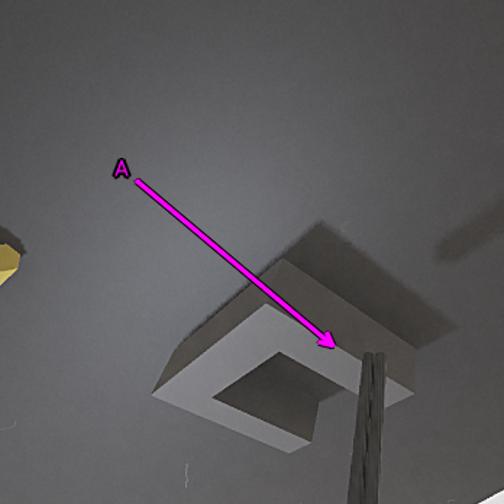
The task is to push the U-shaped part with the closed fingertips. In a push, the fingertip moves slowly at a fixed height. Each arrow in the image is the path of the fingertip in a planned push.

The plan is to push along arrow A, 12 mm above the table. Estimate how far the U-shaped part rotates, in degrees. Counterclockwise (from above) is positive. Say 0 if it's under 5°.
-32
